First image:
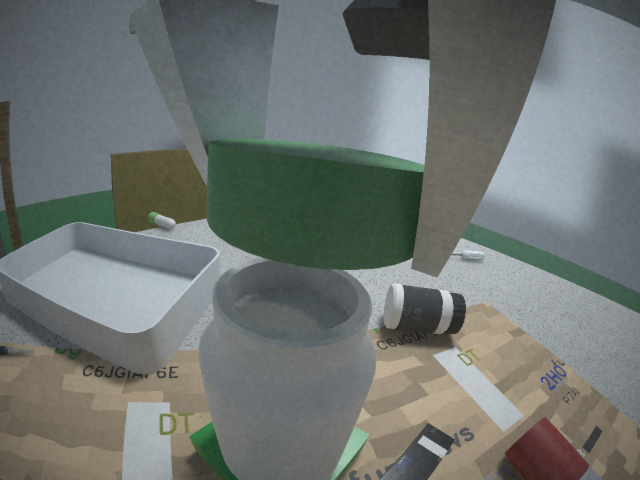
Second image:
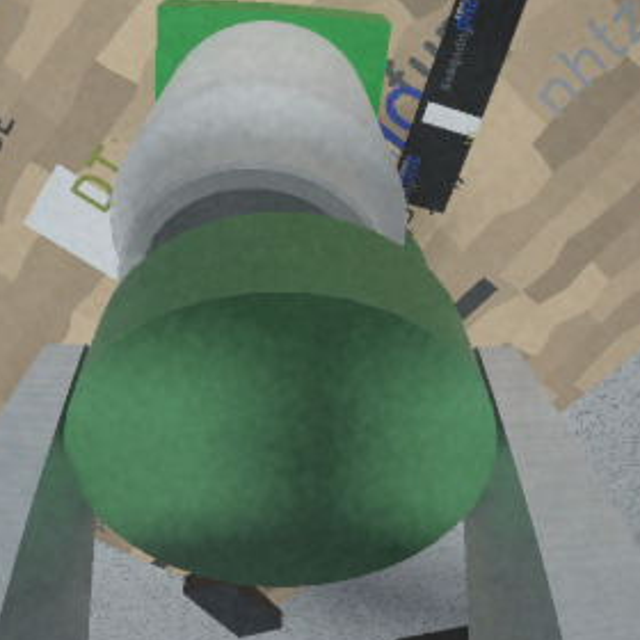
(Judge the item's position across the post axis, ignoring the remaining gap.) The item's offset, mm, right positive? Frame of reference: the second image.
4.7 mm
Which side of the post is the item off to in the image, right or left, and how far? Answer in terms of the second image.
Right, 4.7 mm
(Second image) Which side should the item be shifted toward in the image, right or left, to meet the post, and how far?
Left, 4.7 mm
